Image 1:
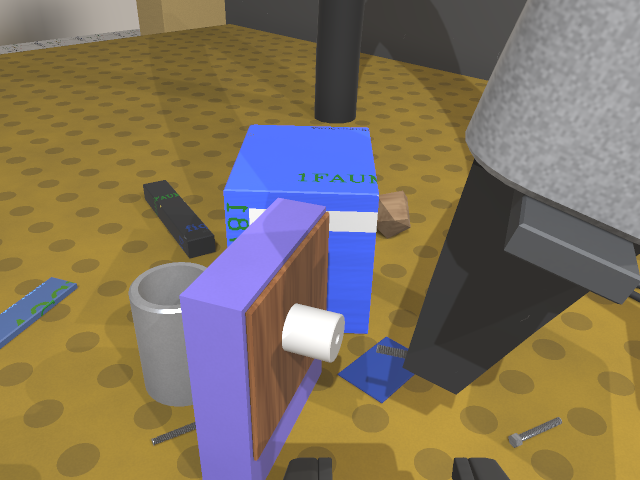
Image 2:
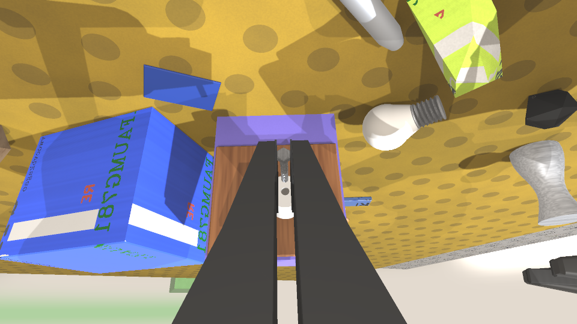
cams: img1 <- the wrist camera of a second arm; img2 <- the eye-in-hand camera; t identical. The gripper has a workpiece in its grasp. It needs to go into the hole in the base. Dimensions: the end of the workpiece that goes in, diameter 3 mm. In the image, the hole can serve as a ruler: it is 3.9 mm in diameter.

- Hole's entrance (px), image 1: (337, 338)
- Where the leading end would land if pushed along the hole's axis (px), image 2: (285, 191)
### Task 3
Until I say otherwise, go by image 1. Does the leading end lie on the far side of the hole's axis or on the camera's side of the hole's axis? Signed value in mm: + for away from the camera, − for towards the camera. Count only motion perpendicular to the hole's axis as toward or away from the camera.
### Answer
0
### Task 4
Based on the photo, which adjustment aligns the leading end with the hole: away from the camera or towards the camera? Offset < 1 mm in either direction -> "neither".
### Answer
neither
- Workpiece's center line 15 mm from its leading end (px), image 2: (284, 165)
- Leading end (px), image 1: (377, 348)
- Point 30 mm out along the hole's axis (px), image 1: (426, 361)
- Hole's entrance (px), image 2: (285, 191)
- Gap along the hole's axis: 14 mm
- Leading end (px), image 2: (284, 179)
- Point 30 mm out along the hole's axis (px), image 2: (284, 161)
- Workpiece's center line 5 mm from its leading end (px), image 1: (392, 351)
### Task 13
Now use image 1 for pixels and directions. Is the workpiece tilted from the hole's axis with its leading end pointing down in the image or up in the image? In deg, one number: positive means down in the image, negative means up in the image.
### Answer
2
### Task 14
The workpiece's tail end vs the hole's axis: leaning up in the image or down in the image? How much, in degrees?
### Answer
2° up
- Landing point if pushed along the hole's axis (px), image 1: (337, 338)
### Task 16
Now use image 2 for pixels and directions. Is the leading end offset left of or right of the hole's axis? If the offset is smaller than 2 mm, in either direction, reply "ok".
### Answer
ok
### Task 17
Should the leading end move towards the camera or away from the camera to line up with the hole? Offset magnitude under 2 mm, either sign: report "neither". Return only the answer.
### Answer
neither
